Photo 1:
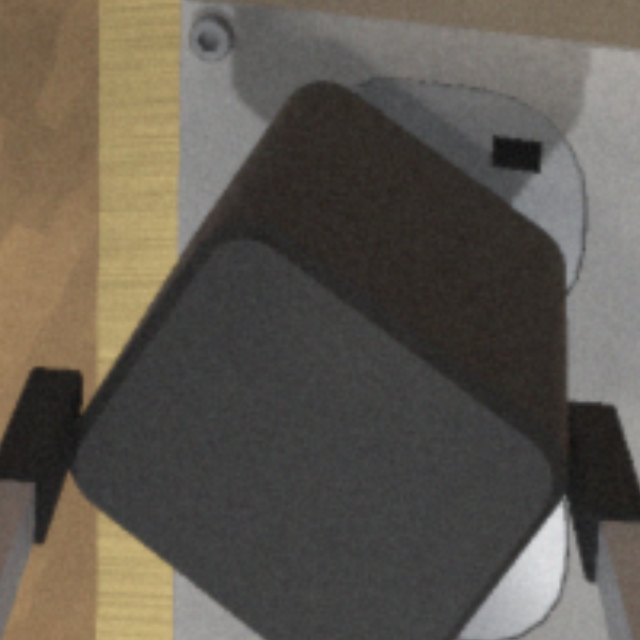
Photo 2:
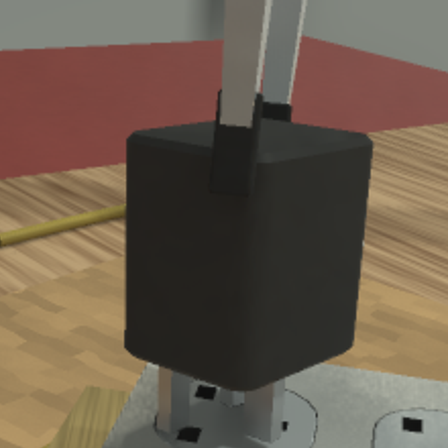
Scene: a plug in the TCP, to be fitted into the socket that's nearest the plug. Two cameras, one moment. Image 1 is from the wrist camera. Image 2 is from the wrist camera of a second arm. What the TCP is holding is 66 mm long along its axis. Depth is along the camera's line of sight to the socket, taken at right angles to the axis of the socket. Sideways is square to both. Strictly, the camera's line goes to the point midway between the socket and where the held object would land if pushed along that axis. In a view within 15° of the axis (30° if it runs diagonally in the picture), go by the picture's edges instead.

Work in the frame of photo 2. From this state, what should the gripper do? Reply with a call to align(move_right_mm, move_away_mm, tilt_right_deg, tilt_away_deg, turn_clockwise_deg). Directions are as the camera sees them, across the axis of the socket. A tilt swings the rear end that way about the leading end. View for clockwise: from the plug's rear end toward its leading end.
align(0.1, 7.2, 3, -5, -31)
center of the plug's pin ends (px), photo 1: [388, 207]
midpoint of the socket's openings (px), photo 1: [438, 206]
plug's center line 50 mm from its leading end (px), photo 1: [332, 389]
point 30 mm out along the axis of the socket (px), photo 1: [398, 314]
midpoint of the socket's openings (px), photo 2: [237, 418]
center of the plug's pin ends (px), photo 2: [235, 427]
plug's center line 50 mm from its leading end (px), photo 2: [247, 210]
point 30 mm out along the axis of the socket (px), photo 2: [251, 300]
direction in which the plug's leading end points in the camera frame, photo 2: [-0.03, 0.91, 0.40]
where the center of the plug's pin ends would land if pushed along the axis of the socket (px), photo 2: [235, 433]
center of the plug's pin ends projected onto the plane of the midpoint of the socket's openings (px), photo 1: [390, 202]
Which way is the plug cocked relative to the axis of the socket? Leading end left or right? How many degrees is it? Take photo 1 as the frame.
left, 3°
